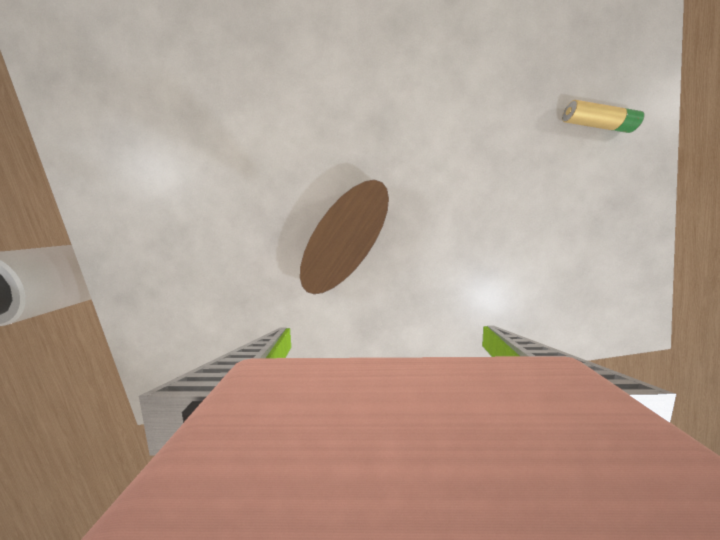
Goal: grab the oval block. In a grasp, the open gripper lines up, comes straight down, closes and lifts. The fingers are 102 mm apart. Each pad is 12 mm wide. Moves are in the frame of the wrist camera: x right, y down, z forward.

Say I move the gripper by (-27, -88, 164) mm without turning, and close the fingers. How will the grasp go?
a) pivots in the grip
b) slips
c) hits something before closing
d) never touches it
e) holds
e

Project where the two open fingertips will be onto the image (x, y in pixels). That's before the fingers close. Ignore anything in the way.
(303, 224) and (393, 223)

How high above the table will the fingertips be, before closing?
16 mm

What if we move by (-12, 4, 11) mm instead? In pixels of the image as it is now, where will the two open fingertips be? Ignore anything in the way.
(275, 340) and (452, 338)

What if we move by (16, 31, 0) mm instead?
(321, 395) and (512, 394)

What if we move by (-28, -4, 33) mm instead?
(260, 319) and (416, 318)

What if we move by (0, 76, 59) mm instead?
(310, 419) and (447, 419)

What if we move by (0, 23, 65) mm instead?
(311, 347) and (445, 346)

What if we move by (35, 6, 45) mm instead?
(356, 330) and (504, 328)

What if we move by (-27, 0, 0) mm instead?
(241, 337) and (431, 335)

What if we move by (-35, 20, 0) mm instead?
(226, 374) and (416, 373)
